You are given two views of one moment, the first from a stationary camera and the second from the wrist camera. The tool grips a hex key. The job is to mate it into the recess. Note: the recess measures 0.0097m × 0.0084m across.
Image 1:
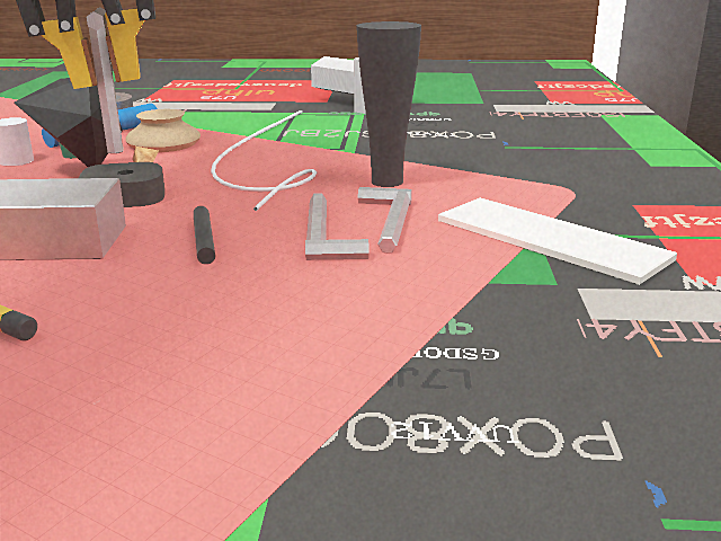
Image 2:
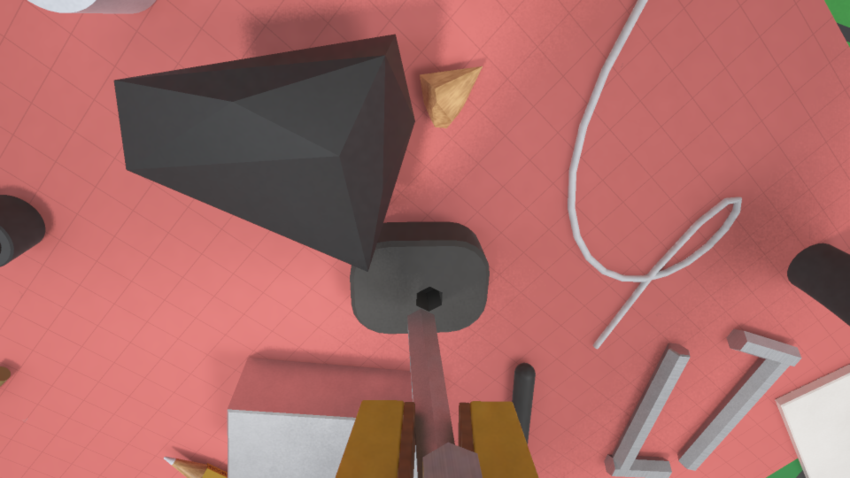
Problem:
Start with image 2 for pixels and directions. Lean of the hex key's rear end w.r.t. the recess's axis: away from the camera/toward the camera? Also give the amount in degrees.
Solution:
1° toward

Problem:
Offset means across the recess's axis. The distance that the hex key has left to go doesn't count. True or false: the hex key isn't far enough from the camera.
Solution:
True

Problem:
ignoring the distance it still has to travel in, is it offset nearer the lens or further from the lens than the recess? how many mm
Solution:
nearer the lens, 0.8 mm

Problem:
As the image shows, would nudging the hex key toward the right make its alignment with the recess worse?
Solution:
No
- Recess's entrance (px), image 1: (125, 172)
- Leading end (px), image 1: (115, 152)
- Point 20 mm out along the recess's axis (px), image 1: (120, 136)
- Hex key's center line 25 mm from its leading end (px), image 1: (109, 106)
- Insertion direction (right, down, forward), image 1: [0.01, 0.91, 0.41]
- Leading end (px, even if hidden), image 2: (420, 320)
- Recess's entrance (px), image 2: (429, 299)
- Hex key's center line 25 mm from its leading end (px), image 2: (427, 379)
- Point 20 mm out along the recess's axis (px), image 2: (435, 338)
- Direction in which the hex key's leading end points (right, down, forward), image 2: [-0.08, -0.43, 0.90]
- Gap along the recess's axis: 11.6 mm
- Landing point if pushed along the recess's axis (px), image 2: (418, 298)
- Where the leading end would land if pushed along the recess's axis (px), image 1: (118, 172)
